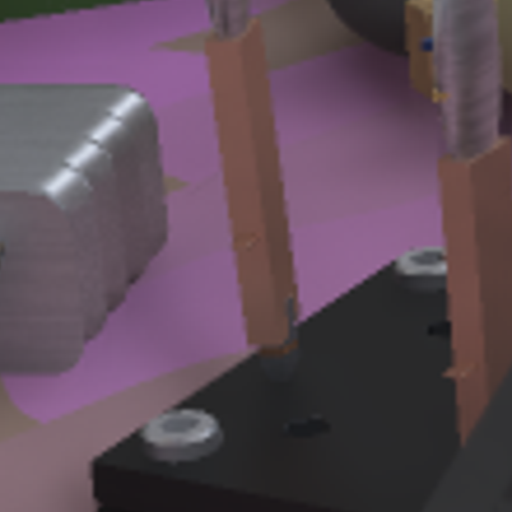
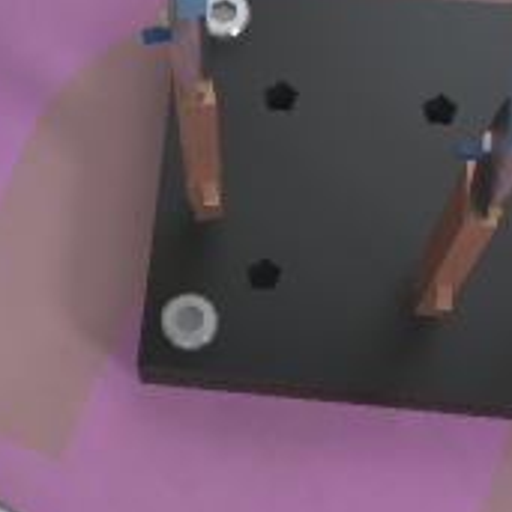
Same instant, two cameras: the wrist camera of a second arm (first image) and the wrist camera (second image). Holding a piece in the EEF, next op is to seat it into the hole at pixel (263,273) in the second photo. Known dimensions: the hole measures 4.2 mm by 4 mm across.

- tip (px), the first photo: (281, 378)
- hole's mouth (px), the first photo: (305, 427)
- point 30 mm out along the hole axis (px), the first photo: (272, 96)
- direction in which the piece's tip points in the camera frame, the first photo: [0.07, 0.93, 0.37]
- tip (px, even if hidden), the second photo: (205, 208)
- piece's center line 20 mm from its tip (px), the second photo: (198, 134)
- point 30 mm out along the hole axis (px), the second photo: (277, 166)
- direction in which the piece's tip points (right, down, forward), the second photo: [0.06, 0.24, 0.97]
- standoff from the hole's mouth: 0.2 mm
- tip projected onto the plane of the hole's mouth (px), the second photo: (205, 208)
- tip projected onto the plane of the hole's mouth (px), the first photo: (281, 380)
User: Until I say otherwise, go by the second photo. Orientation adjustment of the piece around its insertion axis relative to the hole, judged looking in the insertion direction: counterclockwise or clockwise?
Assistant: clockwise
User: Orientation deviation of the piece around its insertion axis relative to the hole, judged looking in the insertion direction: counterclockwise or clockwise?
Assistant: counterclockwise
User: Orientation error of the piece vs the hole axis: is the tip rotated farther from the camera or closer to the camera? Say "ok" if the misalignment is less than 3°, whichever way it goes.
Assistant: ok
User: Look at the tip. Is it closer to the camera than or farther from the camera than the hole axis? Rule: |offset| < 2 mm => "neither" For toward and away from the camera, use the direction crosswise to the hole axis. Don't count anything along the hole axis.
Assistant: farther
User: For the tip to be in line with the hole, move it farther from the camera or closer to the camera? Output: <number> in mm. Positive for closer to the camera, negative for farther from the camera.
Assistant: 7.8
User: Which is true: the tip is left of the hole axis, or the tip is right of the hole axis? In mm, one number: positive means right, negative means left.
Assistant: -7.2
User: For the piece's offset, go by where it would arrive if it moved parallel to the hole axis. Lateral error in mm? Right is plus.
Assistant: -7.2 mm
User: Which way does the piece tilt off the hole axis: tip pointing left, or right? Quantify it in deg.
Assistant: 2° right
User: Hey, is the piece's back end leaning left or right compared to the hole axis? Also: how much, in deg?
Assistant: 2° left
